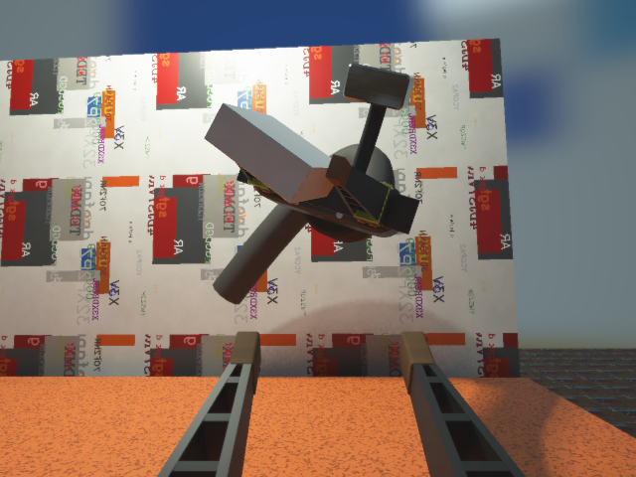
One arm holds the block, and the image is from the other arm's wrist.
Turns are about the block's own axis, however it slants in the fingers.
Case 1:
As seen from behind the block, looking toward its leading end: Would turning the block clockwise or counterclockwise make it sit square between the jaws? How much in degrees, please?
Clockwise, 18.9 degrees
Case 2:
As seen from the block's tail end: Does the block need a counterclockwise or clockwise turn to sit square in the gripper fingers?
Clockwise
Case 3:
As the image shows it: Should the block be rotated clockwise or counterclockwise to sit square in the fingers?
Counterclockwise
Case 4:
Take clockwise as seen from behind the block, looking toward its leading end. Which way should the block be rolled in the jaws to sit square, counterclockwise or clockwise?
Clockwise
